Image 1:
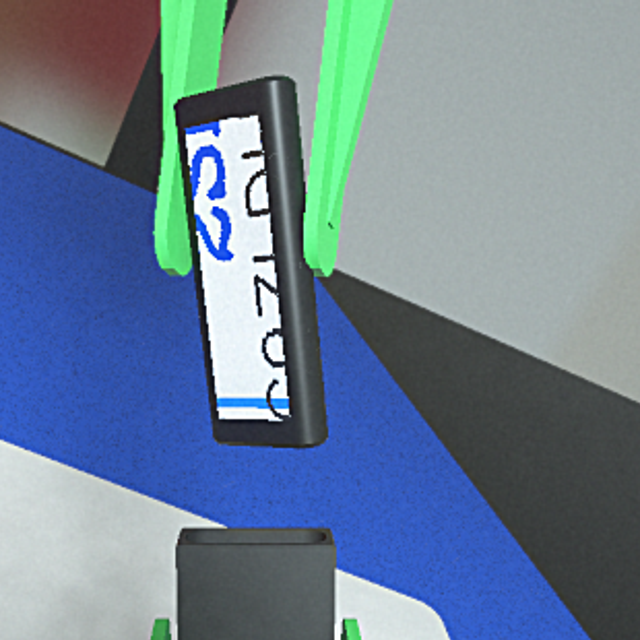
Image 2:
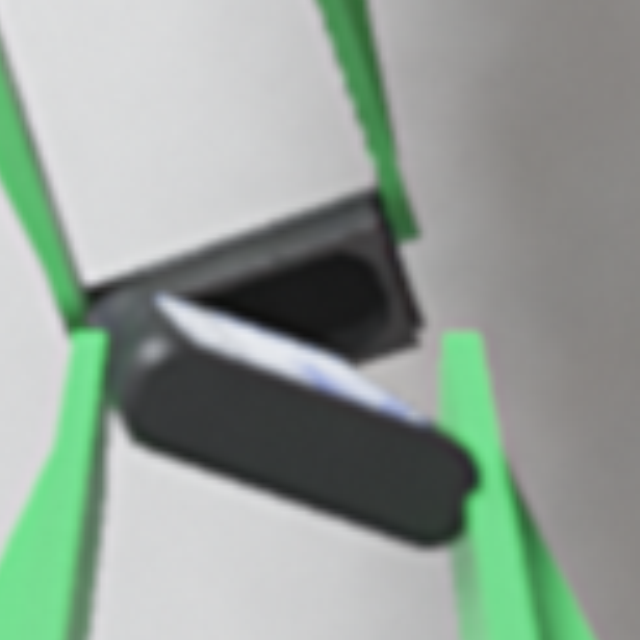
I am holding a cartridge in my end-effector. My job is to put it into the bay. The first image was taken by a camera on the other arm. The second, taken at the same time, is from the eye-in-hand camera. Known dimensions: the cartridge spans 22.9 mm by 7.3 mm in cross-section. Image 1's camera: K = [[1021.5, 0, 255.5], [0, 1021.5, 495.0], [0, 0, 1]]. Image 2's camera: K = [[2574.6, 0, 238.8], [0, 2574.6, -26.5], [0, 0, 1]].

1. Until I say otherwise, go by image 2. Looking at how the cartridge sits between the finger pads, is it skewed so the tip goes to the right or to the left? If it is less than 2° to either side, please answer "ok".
Left
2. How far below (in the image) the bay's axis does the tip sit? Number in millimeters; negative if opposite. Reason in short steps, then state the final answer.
Tip at (224, 366), bay at (253, 333)
Gap along the axis ≈ 16.6 mm
Pushed straight in, it lands at (228, 343)
Its miss has a component of 10.1 px toward the bottom of the picture
Scale that way ≈ 11.29 px/mm
Offset = 10.1 / 11.29 = 0.9 mm
Answer: 0.9
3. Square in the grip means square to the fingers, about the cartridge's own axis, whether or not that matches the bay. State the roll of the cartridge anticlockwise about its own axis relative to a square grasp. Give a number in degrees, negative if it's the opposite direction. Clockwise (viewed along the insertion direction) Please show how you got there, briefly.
Across its tip, its midline runs from (213, 398) to (236, 335)
Square in the fingers, that would run from (224, 400) to (224, 333)
So it's rolled about 20° clockwise
Answer: -20
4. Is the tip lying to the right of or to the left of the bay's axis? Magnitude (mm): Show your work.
Tip at (224, 366), bay at (253, 333)
Gap along the axis ≈ 16.6 mm
Pushed straight in, it lands at (228, 343)
Its miss has a component of 25.4 px to the left
Scale that way ≈ 11.25 px/mm
Offset = 25.4 / 11.25 = 2.3 mm
Answer: Left, 2.3 mm
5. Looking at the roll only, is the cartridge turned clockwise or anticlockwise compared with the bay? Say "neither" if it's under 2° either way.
Clockwise
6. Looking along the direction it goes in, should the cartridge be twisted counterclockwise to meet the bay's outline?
Yes.
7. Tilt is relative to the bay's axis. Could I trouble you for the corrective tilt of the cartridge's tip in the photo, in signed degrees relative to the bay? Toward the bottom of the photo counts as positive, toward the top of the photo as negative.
-2°
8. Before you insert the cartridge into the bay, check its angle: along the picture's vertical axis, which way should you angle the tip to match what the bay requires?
Up
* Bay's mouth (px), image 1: (256, 536)
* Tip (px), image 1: (269, 443)
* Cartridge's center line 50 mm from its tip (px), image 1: (237, 141)
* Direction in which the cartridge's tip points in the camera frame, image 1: [0.11, 0.97, 0.23]
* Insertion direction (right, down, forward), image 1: [0.00, 0.97, 0.23]
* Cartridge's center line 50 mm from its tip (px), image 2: (288, 431)
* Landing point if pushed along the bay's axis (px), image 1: (269, 535)
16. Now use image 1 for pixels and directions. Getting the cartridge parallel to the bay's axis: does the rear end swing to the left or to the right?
Right
